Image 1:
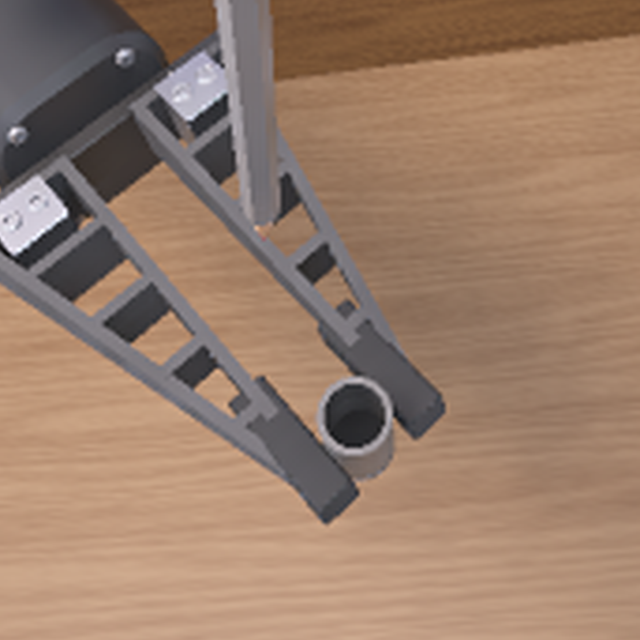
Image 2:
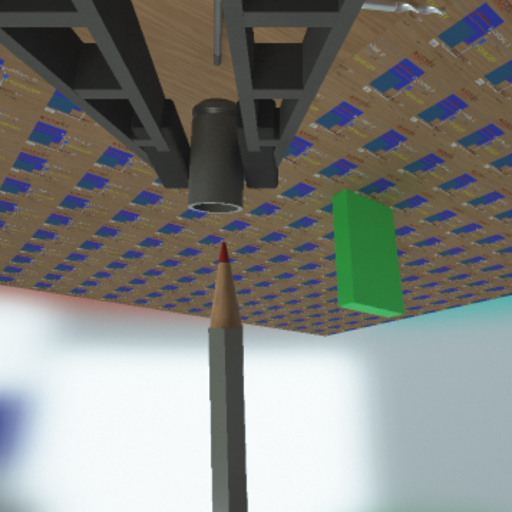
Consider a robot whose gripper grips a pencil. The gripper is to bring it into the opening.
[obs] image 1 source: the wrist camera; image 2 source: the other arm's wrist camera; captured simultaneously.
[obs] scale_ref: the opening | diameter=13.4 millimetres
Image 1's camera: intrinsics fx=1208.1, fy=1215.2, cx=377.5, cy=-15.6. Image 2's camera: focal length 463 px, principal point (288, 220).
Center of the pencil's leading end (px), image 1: (264, 238)
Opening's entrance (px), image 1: (354, 415)
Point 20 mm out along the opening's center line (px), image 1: (349, 393)
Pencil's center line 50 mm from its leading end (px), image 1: (256, 145)
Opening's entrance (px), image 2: (215, 208)
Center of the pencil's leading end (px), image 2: (223, 241)
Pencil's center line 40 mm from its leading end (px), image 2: (228, 441)
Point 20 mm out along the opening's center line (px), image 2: (212, 275)
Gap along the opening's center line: 15 mm
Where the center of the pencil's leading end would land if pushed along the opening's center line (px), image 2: (226, 173)
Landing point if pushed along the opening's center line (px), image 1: (271, 260)
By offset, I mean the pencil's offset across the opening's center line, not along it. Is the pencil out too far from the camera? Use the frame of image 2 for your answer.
No
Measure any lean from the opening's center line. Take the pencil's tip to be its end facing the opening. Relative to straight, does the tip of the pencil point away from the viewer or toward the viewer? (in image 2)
toward
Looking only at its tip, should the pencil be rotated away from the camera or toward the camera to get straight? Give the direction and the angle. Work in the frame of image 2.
Away from the camera, 3°
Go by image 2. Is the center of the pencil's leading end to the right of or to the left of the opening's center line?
Right
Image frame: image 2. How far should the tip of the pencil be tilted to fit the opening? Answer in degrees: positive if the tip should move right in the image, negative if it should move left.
+4°
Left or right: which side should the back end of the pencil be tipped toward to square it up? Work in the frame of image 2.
Left
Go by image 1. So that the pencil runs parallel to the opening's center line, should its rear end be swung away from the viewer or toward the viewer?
Away
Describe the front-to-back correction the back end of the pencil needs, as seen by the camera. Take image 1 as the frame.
Leaning away from the camera
